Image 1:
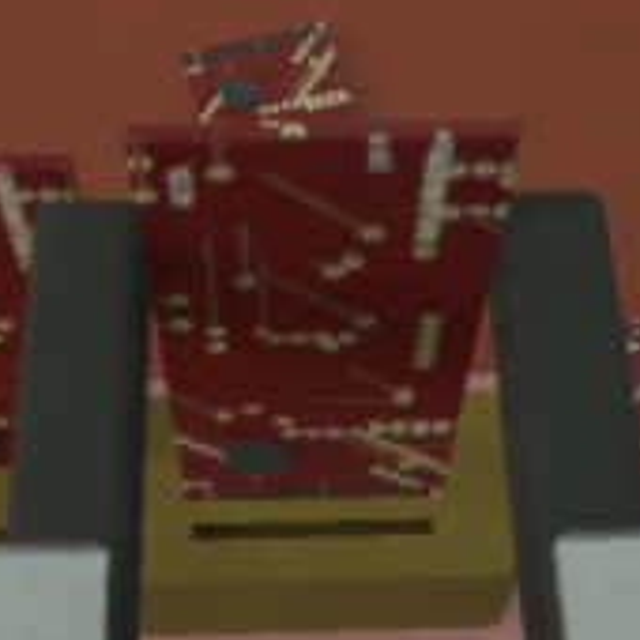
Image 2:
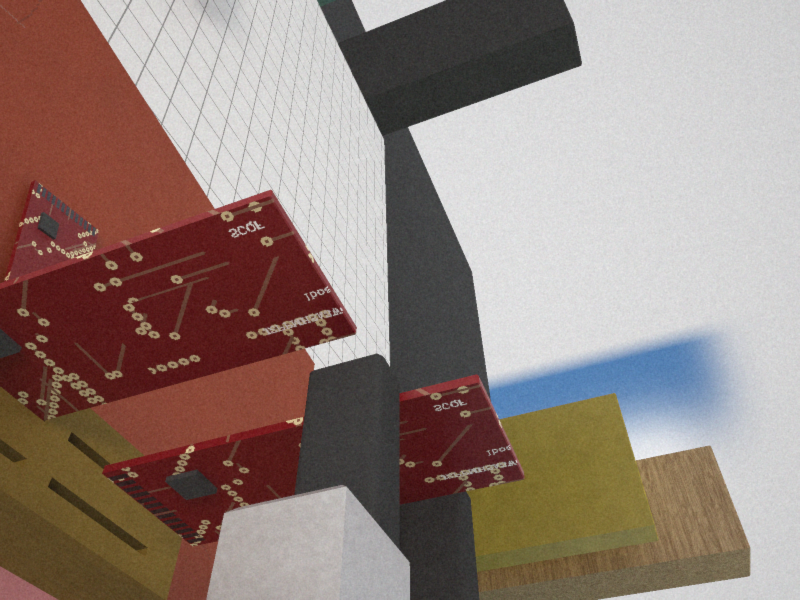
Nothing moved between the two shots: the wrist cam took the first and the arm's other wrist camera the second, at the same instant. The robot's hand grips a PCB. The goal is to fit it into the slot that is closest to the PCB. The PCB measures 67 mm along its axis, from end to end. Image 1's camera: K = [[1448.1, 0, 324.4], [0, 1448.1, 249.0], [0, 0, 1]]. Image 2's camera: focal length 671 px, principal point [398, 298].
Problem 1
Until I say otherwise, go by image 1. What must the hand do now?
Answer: It's lined up and straight, so guide it straight in.
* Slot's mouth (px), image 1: [313, 529]
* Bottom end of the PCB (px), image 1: [313, 492]
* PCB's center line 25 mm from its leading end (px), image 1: [316, 393]
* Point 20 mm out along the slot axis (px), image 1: [314, 460]
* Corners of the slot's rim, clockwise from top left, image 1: [191, 523], [434, 518], [435, 534], [190, 540]
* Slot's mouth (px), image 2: [101, 519]
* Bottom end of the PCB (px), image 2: [150, 508]
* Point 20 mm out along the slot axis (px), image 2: [192, 499]
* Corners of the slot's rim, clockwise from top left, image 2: [52, 477], [148, 547], [145, 557], [47, 487]
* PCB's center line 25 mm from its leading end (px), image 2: [270, 482]
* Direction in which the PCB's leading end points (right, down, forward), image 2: [-0.93, 0.26, 0.25]
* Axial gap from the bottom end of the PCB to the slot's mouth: 11.1 mm
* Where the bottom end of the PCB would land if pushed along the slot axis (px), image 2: [101, 519]
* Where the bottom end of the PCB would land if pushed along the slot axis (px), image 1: [313, 529]
